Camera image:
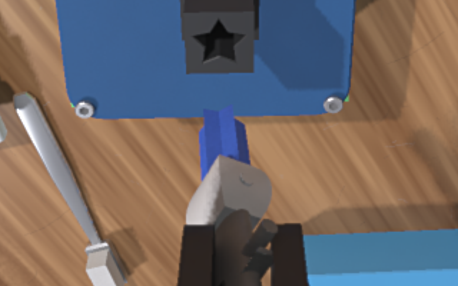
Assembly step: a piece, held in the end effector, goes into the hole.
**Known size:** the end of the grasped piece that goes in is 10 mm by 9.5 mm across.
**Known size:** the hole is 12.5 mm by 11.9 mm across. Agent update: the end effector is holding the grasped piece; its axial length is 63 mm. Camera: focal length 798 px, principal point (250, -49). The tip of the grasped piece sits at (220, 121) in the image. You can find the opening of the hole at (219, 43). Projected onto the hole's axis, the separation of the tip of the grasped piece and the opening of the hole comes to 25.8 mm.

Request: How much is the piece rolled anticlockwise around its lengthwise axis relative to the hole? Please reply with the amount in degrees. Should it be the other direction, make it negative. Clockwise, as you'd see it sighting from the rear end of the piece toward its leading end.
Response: -28
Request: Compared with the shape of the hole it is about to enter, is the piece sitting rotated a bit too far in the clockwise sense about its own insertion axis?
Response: Yes
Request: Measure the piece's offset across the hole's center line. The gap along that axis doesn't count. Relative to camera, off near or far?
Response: Far
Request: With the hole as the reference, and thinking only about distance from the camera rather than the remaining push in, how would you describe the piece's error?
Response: Further from the camera than the target
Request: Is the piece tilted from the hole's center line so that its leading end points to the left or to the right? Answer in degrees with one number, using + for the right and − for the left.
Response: -4
